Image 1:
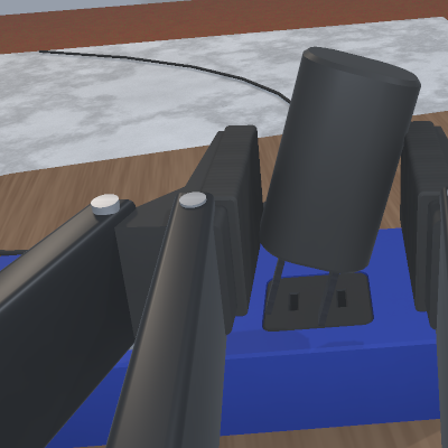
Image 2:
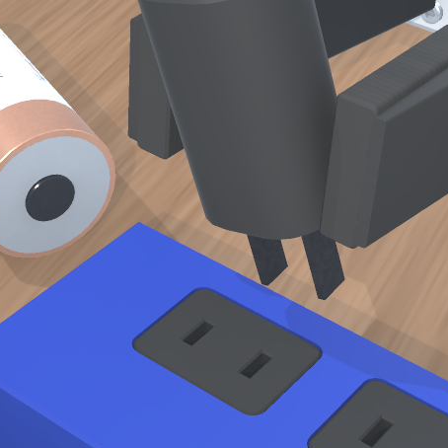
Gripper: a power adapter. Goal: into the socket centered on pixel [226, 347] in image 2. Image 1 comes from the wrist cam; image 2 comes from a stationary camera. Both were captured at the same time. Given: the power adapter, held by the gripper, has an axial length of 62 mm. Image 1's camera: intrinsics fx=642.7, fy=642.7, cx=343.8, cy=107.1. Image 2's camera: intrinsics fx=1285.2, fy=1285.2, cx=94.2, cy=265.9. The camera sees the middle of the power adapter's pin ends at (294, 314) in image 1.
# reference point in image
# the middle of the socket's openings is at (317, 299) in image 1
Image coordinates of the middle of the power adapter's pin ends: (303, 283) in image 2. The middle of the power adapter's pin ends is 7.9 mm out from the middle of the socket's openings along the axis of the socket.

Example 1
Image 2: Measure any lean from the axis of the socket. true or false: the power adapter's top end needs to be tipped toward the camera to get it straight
true

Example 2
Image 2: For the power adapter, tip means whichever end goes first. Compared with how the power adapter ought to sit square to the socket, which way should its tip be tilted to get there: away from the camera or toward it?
Away from the camera

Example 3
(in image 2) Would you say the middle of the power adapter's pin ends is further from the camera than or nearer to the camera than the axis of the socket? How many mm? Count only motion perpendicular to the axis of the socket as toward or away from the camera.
further, 11 mm

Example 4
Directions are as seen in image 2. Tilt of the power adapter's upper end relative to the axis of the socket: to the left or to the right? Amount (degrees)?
left, 19 deg

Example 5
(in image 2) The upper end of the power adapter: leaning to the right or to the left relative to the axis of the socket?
left

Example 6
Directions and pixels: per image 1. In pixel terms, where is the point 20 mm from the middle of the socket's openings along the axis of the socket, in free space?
(312, 233)

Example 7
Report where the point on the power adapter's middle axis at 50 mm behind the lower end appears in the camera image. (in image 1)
(348, 116)

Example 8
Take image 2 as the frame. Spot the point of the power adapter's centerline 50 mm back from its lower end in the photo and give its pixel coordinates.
(234, 35)

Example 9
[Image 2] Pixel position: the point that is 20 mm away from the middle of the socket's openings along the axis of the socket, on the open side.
(235, 261)

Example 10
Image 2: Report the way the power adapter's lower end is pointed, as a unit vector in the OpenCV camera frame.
[0.30, 0.80, 0.51]

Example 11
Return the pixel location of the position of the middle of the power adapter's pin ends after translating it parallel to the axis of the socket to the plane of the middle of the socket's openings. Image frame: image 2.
(298, 316)

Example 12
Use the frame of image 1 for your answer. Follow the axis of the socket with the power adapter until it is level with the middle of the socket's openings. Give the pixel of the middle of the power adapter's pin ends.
(297, 341)
